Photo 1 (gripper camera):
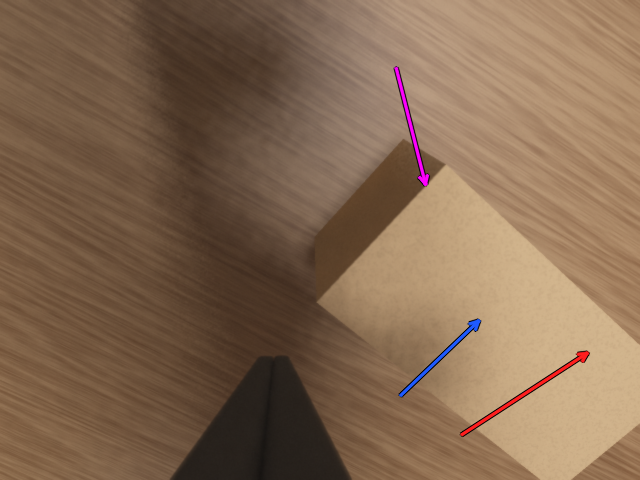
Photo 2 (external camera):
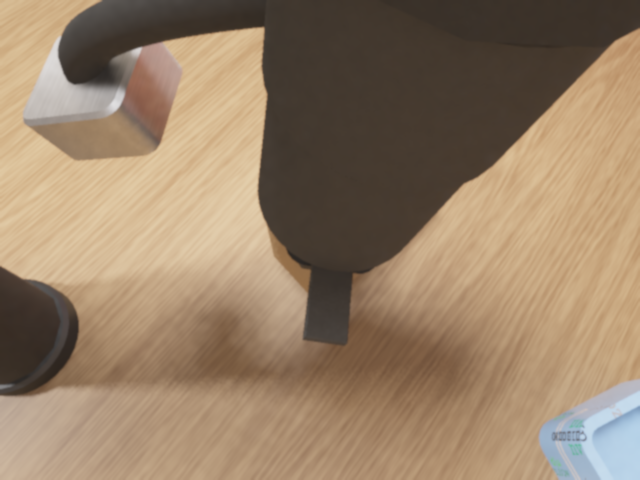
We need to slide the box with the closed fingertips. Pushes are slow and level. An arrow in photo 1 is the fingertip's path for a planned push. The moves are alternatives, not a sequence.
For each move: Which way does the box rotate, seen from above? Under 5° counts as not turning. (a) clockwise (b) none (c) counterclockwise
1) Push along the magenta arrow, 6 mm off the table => c
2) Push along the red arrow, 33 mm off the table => c
